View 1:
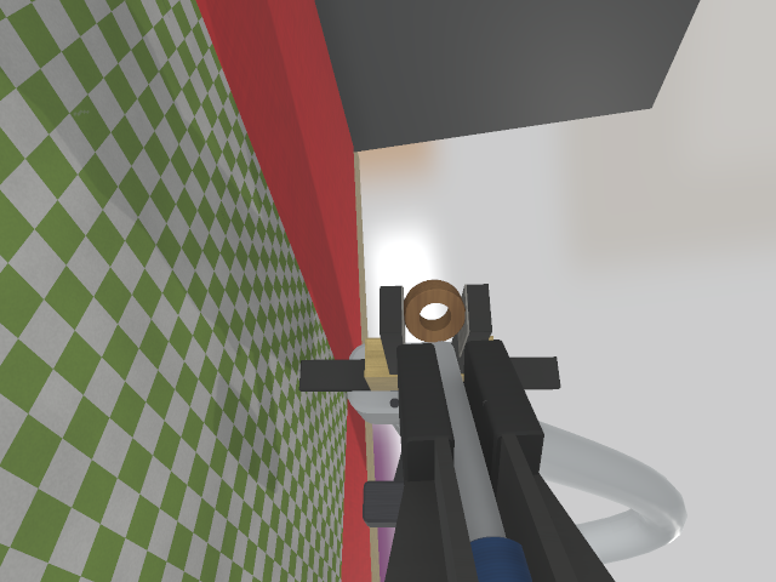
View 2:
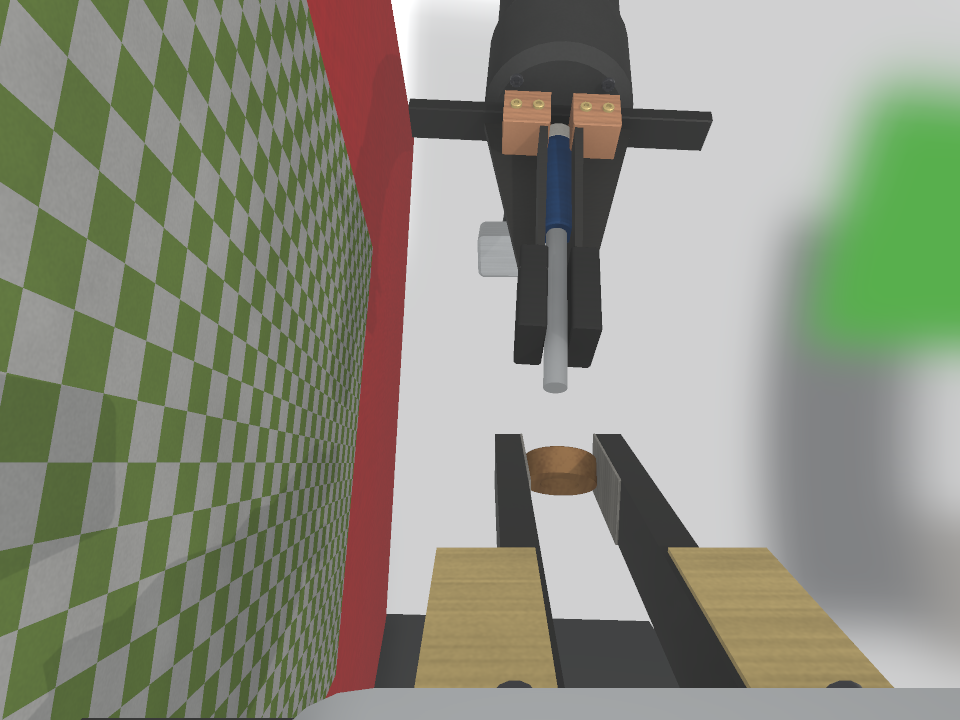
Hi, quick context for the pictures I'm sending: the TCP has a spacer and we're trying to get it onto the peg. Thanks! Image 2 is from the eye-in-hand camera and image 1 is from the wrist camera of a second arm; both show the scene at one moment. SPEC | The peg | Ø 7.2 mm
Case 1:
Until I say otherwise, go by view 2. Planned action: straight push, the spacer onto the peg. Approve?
Not yet. Move the spacer 1 mm to the left and 2 mm away from the viewer. Then slide it straight on.

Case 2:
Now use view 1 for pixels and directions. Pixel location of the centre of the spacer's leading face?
[435, 317]

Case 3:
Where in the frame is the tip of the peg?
[441, 352]

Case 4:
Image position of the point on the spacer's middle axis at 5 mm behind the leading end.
[433, 309]

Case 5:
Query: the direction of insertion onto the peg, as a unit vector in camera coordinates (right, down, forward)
[0.03, 0.45, -0.89]

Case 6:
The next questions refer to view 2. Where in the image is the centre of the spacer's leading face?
[559, 458]

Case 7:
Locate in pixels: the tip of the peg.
[555, 387]

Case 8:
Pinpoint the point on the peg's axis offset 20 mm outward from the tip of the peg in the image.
[554, 451]

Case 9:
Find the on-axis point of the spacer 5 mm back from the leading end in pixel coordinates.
[559, 476]

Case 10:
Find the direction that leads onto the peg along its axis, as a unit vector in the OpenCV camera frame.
[0.07, -0.87, 0.49]

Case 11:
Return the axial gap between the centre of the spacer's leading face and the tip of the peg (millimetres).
23

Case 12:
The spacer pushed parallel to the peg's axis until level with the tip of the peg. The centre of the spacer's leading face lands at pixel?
[559, 384]

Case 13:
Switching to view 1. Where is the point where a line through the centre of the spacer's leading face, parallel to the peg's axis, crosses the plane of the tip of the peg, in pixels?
[445, 358]

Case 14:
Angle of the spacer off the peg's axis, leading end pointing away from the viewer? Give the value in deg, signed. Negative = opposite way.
0

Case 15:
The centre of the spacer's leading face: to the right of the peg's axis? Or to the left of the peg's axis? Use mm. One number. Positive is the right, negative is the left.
1

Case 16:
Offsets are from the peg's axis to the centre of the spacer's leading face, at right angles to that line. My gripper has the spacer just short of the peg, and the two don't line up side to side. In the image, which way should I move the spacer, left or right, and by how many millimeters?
Left, 1 mm
